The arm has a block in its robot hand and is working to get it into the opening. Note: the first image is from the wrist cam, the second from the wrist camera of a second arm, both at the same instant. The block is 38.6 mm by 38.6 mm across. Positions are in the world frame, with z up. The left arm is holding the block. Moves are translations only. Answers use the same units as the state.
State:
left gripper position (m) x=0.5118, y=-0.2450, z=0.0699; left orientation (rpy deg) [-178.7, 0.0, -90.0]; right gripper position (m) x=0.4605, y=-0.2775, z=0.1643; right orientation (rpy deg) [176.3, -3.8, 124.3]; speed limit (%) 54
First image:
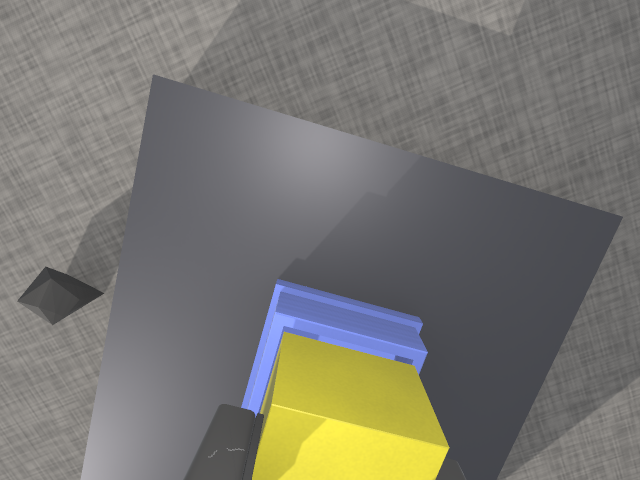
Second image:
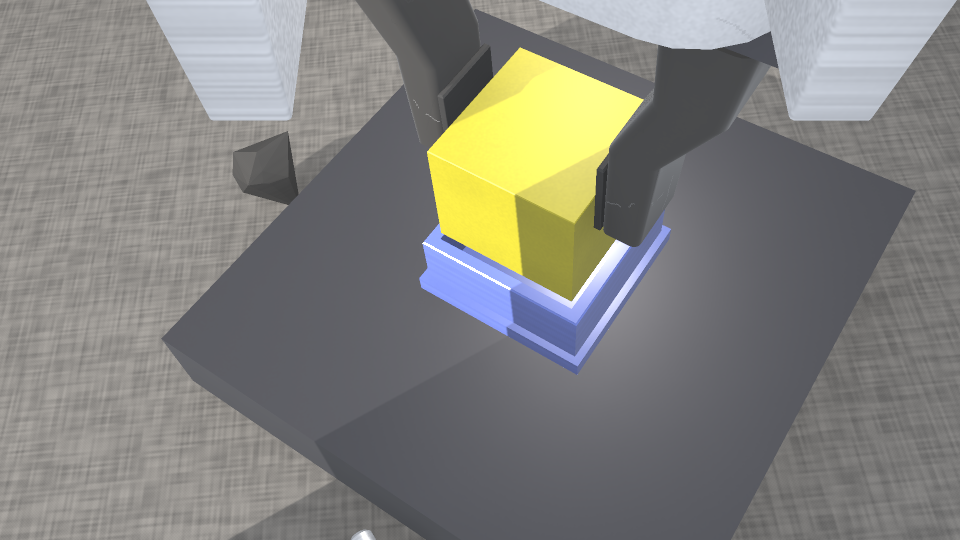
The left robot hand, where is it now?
x=0.5118, y=-0.2450, z=0.0699

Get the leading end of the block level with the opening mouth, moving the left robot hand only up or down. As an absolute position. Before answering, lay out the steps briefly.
Now at x=0.5118, y=-0.2450, z=0.0699
Move by x=0.0000, y=0.0000, z=-0.0025
x: 0.5118 + 0.0000 = 0.5118
y: -0.2450 + 0.0000 = -0.2450
z: 0.0699 - 0.0025 = 0.0674
Final answer: x=0.5118, y=-0.2450, z=0.0674

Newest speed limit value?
54%
